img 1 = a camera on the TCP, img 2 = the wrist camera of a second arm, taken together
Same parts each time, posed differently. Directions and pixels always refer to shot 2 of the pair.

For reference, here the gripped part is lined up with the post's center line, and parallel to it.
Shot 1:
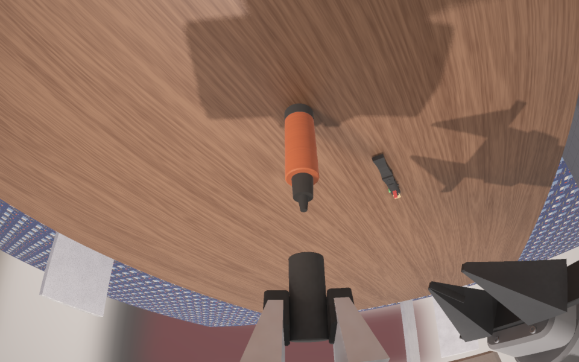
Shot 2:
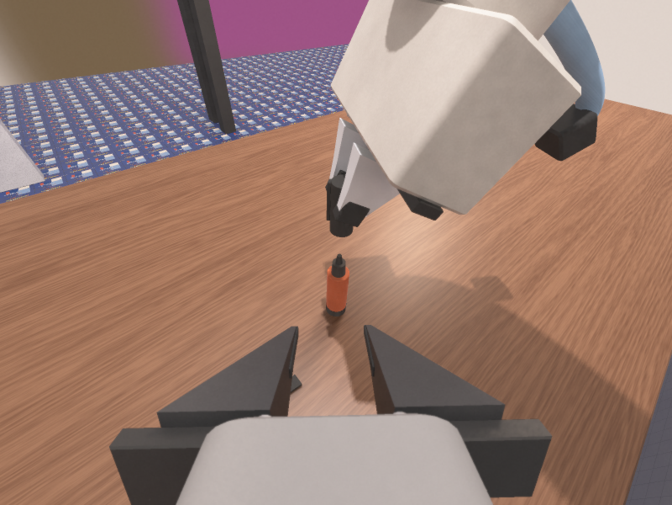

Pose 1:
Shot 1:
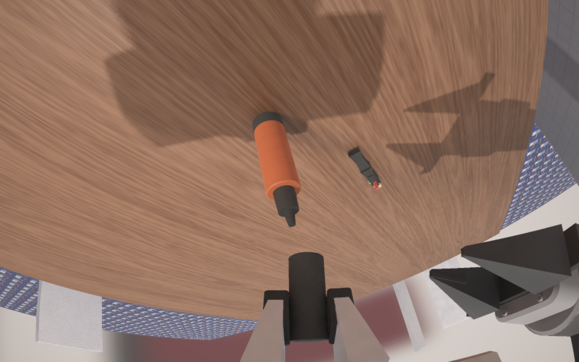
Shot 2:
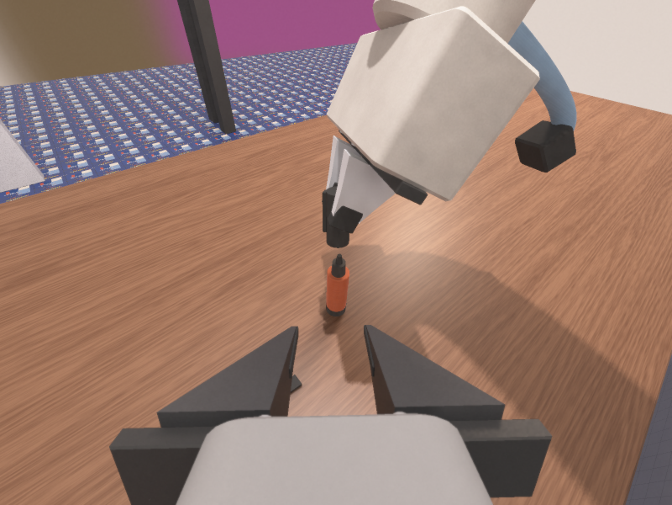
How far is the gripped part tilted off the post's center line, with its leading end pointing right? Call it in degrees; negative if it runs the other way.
+2
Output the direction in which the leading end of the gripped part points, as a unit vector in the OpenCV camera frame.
[-0.01, 0.83, 0.56]

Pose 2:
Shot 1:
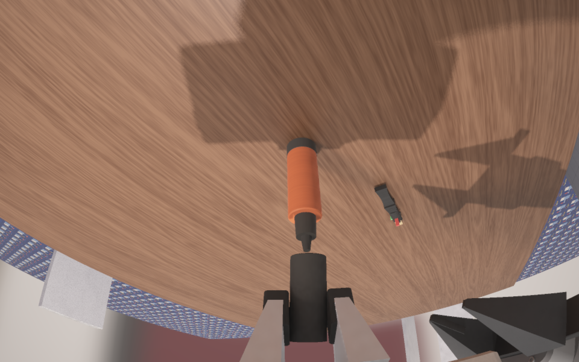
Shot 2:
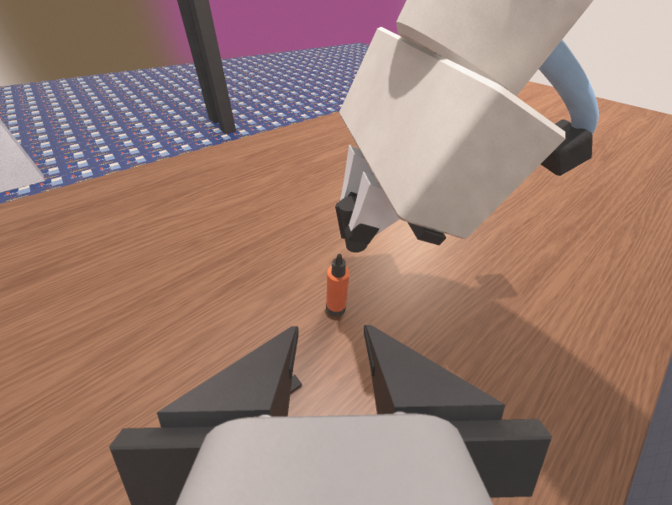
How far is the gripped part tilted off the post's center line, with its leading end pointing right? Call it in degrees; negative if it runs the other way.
+11
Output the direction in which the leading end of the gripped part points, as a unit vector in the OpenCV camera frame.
[0.16, 0.69, 0.70]

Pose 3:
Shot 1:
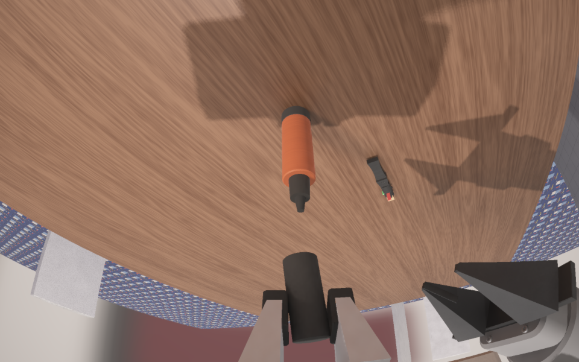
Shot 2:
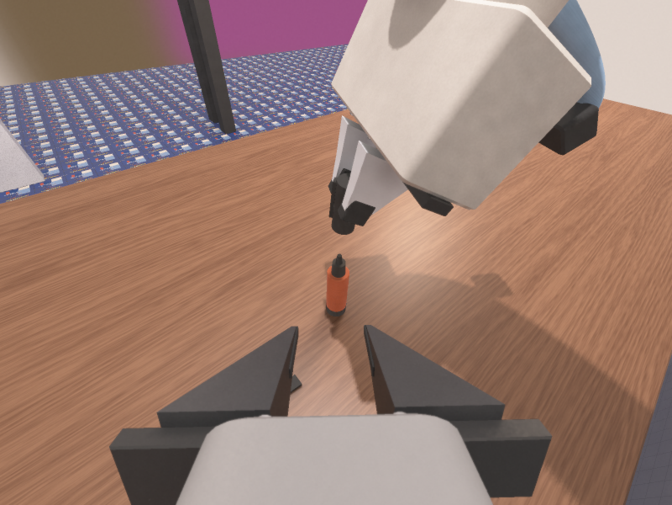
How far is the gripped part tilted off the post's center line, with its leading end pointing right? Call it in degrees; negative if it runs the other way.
-4
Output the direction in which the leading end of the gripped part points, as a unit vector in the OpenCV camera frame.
[-0.09, 0.64, 0.76]
